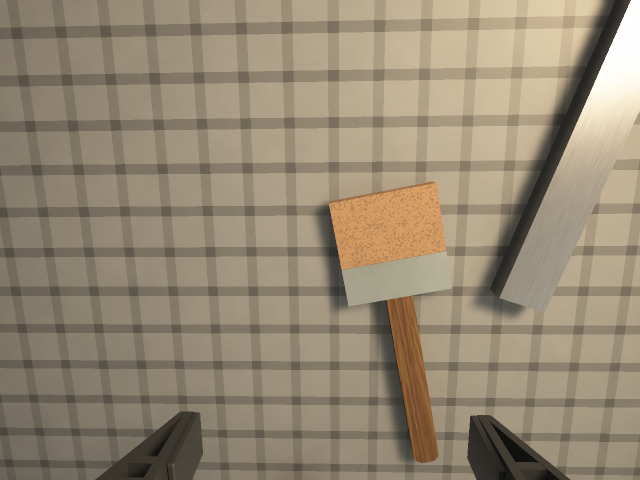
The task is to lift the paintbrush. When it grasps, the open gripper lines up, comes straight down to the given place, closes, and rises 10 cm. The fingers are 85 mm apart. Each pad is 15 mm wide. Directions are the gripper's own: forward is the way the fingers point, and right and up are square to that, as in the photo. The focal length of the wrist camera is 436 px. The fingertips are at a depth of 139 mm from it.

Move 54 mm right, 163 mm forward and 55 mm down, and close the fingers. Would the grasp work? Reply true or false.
true

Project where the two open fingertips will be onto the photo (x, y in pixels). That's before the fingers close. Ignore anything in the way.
[350, 354] and [471, 355]
